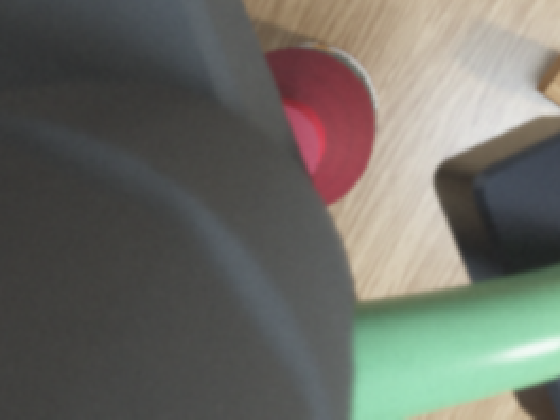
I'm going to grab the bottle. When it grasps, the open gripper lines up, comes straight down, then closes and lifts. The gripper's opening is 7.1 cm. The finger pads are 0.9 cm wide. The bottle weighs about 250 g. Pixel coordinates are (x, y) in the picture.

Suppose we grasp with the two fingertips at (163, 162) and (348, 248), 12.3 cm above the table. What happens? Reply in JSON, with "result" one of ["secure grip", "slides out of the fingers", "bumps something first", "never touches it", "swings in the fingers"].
{"result": "never touches it"}
